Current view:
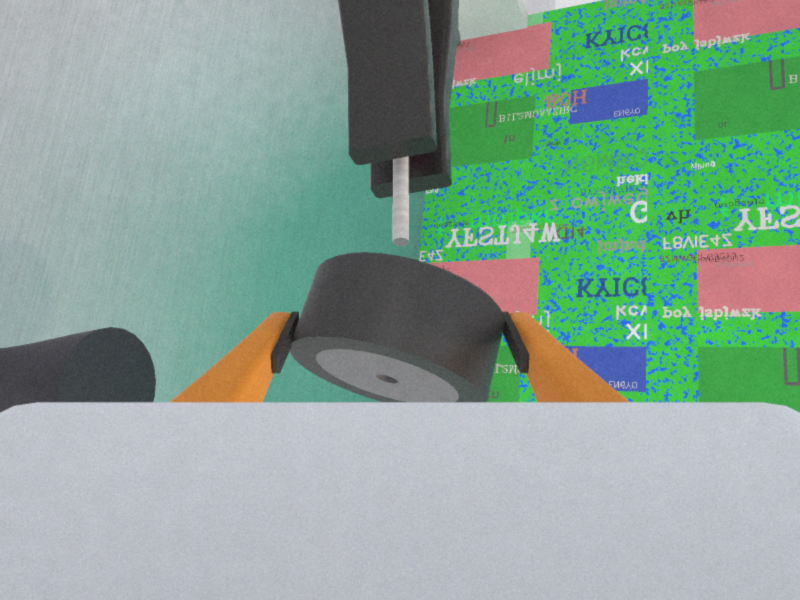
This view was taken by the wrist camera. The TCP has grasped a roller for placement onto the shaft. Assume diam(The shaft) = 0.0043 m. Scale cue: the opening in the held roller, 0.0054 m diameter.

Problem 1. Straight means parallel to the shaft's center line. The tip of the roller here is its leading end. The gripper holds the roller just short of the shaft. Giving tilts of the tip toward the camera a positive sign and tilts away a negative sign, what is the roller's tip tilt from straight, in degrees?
+3°
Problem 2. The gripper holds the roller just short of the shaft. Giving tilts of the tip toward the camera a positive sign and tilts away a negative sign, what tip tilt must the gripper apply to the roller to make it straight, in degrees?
-3°
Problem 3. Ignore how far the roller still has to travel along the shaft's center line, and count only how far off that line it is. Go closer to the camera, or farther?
Farther.
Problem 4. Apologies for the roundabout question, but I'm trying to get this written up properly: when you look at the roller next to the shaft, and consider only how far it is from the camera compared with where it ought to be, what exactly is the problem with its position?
It's too close to the camera
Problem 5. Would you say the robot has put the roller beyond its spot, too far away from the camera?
No
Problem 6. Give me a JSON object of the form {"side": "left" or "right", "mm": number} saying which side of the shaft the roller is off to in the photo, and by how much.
{"side": "right", "mm": 2.2}
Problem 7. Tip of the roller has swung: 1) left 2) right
2
